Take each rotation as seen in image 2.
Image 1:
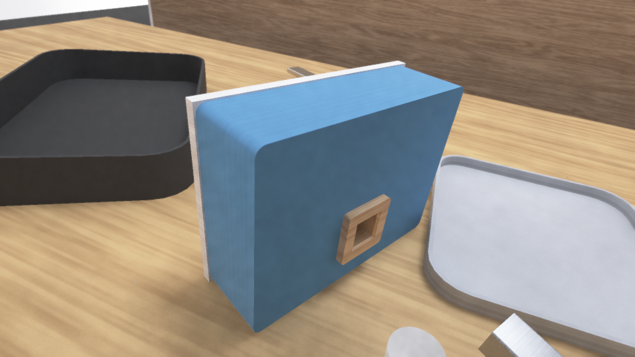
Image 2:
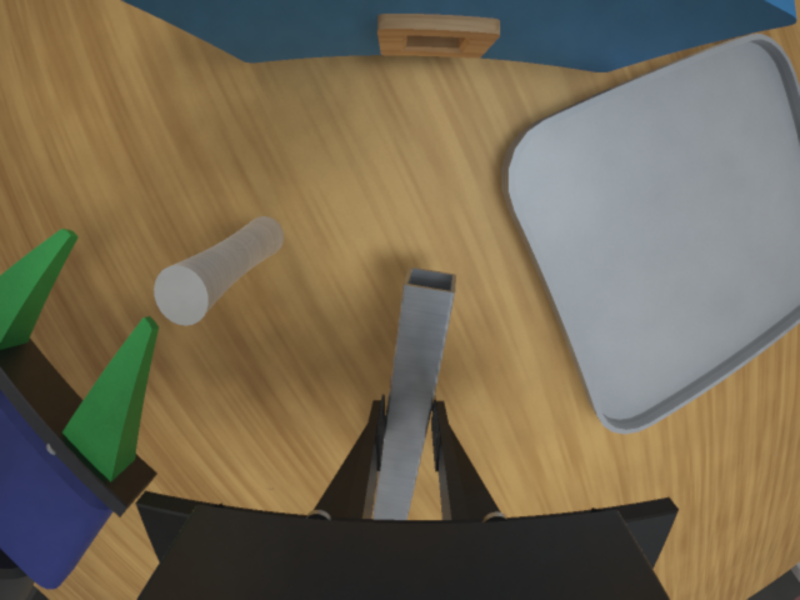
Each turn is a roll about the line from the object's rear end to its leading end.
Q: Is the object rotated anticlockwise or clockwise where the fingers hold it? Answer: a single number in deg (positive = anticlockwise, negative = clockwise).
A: -6.9
